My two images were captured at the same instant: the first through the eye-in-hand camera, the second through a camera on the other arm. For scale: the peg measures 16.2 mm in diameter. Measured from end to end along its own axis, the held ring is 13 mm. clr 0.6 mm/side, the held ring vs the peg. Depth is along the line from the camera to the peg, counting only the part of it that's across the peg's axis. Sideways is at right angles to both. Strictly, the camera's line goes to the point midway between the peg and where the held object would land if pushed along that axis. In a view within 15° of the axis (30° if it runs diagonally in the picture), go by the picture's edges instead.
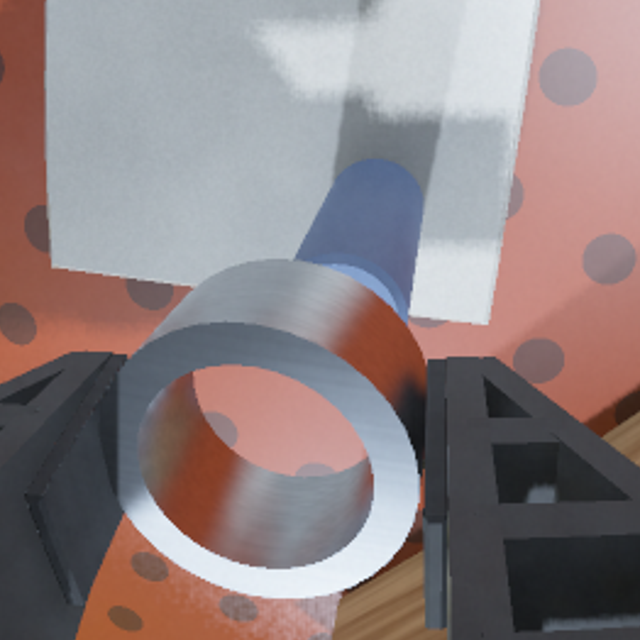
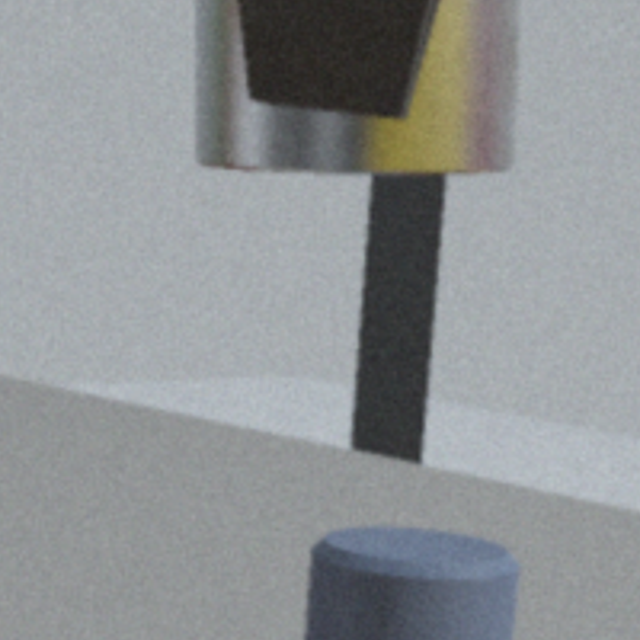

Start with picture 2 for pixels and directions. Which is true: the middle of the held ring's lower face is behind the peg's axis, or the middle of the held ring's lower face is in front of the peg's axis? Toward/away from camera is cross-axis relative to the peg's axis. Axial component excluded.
behind
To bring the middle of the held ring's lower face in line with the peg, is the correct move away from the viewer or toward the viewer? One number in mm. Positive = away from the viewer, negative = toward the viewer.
-0.9
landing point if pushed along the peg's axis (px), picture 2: (326, 535)
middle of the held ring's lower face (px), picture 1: (291, 391)
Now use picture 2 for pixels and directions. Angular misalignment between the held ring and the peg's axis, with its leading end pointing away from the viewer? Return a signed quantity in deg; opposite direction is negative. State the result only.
2
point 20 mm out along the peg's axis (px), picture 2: (439, 280)
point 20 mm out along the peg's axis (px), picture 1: (310, 411)
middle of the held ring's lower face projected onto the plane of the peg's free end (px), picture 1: (338, 264)
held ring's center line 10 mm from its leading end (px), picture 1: (261, 455)
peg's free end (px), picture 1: (339, 319)
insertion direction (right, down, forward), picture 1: [0.03, -0.39, 0.92]
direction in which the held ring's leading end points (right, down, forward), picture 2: [-0.02, 0.96, 0.29]
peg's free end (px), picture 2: (416, 544)
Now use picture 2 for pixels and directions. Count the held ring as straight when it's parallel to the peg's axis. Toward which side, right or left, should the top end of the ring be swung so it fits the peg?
right
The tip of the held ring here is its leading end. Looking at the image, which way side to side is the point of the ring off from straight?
Right
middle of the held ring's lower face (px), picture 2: (354, 166)
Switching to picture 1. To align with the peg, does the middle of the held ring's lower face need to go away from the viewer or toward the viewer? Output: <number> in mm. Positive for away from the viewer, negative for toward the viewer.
6.7
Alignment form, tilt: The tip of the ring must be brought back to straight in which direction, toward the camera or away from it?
The tip must be brought back 2° toward the camera.
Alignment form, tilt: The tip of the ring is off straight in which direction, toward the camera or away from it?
The tip is off straight by 2° away from the camera.
